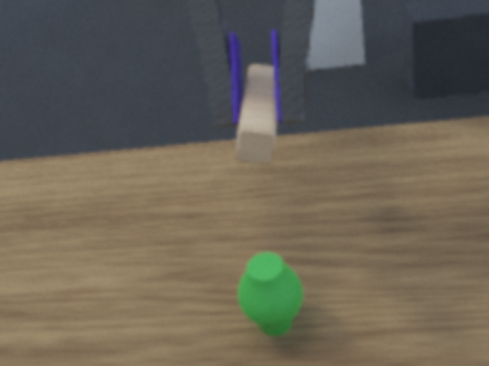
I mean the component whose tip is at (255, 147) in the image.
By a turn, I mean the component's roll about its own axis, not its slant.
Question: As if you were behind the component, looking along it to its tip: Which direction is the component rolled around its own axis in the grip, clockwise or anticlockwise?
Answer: Anticlockwise

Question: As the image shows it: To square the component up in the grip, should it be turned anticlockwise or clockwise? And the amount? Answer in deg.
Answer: 12 degrees anticlockwise
